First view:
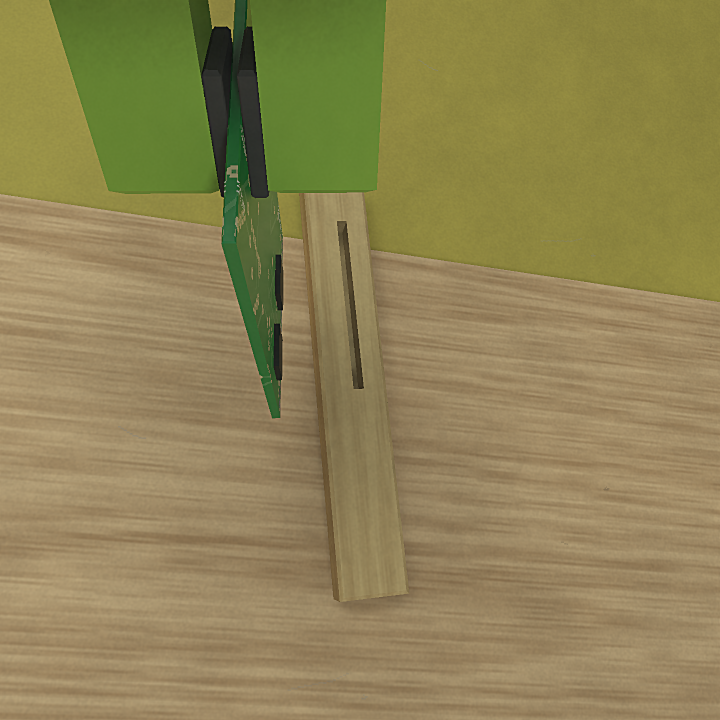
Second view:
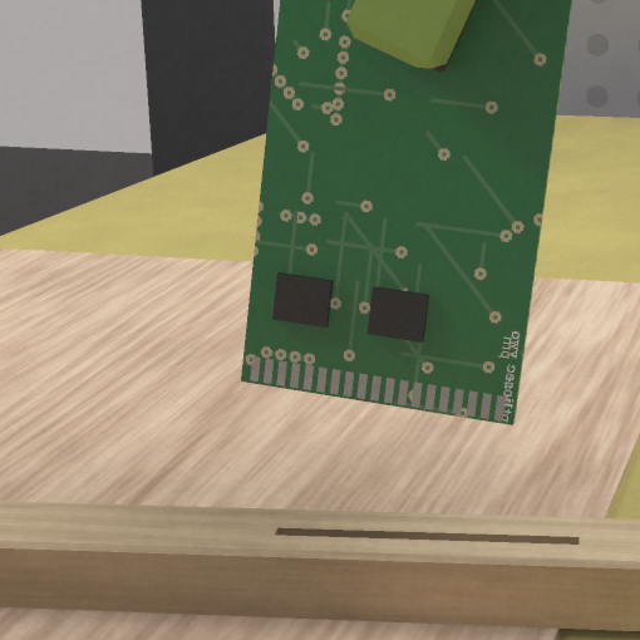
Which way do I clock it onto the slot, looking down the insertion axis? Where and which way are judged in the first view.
Counterclockwise

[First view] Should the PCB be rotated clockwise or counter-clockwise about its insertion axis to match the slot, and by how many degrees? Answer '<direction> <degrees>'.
counter-clockwise 4.7

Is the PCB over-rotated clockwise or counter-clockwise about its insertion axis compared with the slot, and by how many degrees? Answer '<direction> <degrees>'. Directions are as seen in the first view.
clockwise 4.7

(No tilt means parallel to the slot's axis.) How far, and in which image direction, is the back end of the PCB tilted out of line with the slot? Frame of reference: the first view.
10.1° to the left

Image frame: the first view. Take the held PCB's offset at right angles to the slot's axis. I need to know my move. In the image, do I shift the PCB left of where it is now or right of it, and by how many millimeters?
Right of it, 13.0 mm

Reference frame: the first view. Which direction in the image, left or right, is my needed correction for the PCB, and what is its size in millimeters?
Right, 13.0 mm

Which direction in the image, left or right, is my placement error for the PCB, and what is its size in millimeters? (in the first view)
Left, 13.0 mm

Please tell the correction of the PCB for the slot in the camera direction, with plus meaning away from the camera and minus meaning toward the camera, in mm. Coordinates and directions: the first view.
+15.1 mm

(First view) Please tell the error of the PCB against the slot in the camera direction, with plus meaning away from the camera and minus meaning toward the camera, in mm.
-15.1 mm

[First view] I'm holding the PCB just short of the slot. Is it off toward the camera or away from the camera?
It's off toward the camera.

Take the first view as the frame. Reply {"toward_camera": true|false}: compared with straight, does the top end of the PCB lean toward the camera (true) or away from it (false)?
{"toward_camera": false}

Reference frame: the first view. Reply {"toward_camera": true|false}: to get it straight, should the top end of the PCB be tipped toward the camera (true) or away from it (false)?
{"toward_camera": true}

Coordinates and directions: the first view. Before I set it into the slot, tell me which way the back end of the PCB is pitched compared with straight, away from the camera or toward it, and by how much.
Away from the camera by 3.6°
